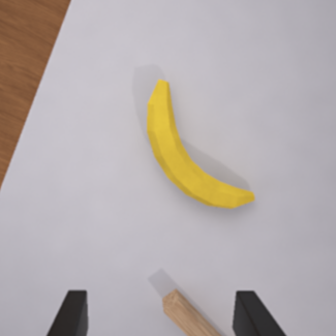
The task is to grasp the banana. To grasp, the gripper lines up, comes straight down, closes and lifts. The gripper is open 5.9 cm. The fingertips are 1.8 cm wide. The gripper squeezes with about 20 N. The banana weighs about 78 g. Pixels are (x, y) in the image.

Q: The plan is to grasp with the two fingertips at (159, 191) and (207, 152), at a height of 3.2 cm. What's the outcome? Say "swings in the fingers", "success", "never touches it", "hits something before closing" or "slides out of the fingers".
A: never touches it
